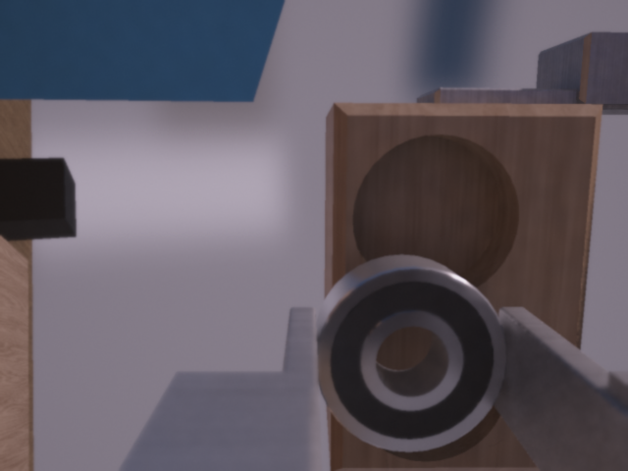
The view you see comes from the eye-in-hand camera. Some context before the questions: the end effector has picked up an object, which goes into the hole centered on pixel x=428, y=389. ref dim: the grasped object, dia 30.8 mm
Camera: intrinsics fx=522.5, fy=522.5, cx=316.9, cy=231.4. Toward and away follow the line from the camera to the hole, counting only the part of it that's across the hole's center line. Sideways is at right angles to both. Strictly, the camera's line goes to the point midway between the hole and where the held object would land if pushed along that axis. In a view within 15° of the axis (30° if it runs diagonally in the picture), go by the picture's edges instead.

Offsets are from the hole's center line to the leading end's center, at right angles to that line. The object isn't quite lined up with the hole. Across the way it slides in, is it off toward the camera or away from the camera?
toward
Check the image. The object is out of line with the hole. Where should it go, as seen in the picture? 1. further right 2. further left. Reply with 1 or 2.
1
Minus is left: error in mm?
-0.9 mm
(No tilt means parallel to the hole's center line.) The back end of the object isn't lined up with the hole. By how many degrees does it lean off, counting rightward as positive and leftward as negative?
+2°
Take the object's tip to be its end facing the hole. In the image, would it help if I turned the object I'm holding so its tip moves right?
Yes
